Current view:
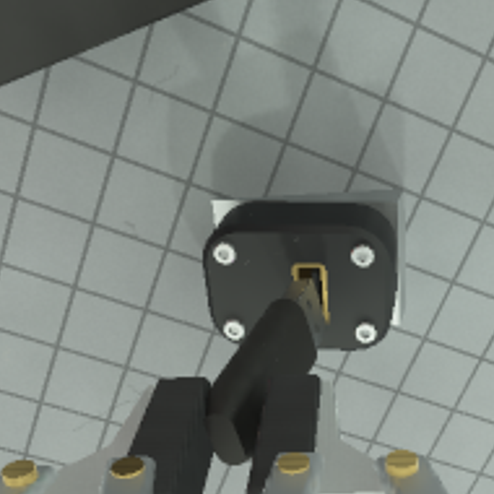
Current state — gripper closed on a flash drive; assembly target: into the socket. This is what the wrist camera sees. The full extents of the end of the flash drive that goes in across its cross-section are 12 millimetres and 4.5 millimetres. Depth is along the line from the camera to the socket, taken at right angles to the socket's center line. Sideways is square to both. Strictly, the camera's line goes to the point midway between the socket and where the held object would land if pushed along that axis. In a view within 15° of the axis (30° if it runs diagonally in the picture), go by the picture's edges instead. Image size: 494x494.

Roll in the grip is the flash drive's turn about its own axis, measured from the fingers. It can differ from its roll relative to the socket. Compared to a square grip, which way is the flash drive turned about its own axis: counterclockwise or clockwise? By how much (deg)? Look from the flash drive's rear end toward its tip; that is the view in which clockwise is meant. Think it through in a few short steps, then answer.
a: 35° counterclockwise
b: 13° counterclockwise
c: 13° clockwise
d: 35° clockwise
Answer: Across its tip, its midline runs from [302, 278] to [319, 330]
Square in the fingers, that would run from [308, 278] to [312, 330]
So it's rolled about 13° counterclockwise
Answer: b
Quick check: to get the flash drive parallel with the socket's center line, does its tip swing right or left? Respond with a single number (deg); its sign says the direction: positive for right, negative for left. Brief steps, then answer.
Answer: Tip at [310, 305]
30 mm back along its center line: [263, 379]
If it were straight, that would be at [283, 378]
The difference has a component of 18.1 px left
At about 5.64 px/mm, that's 18.1 / 5.64 = 3.2 mm
Its rear end leans asin(3.2 / 30) = 6° that way, so its tip points right
Answer: -6
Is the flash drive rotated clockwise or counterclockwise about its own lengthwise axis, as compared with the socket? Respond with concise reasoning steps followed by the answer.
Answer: Across its tip, its midline runs from [302, 278] to [319, 330]
Matched to the socket, that would run from [308, 278] to [312, 330]
So it's rolled about 13° counterclockwise
Answer: counterclockwise
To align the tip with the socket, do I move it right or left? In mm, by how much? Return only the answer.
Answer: 0.7 mm left
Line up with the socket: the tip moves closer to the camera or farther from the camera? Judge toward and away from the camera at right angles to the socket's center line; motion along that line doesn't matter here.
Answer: closer
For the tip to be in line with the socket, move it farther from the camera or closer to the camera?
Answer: closer
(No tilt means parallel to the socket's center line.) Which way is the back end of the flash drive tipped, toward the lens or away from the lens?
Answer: Away from the lens
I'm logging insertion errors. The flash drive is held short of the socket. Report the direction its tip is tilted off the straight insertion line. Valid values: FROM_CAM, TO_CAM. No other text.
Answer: TO_CAM
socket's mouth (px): [311, 295]
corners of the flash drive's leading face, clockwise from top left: [292, 280], [312, 277], [329, 329], [309, 331]
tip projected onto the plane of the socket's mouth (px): [311, 304]
